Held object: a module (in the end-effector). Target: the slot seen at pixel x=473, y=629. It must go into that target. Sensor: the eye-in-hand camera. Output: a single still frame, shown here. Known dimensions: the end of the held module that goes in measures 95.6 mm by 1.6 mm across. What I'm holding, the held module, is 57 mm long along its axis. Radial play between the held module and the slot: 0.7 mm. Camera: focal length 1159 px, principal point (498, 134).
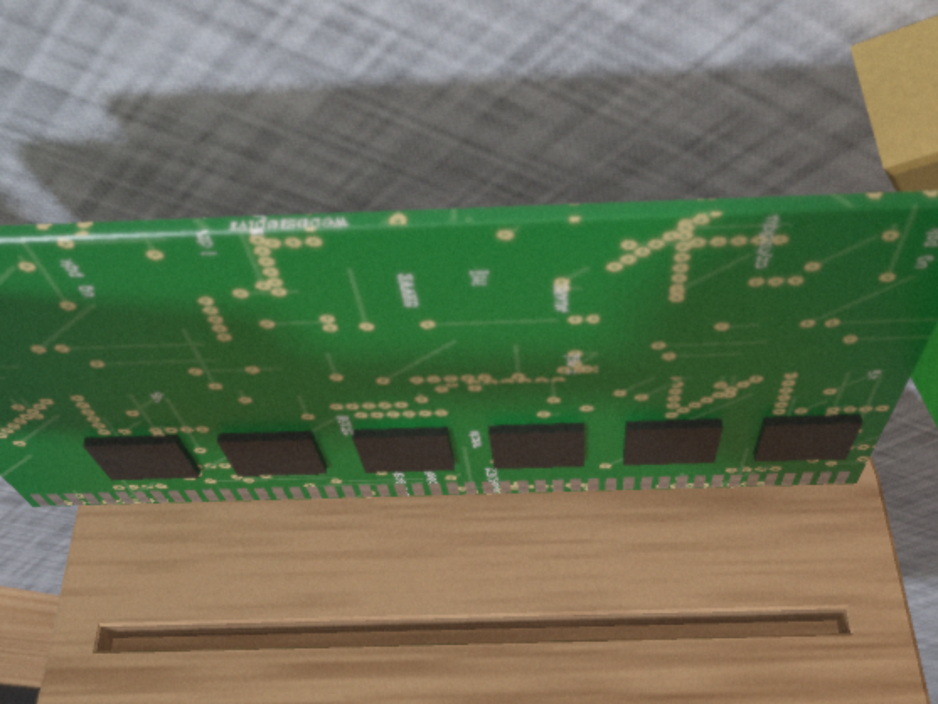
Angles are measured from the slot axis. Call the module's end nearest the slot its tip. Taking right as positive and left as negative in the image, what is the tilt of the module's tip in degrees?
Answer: 2°

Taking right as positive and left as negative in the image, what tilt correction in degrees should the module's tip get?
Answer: -2°

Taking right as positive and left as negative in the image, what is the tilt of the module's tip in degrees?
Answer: 2°

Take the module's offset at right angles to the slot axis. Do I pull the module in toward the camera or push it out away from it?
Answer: Pull it in toward the camera, 9.1 mm.

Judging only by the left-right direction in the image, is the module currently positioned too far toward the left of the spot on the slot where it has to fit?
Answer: Yes

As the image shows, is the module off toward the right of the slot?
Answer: No
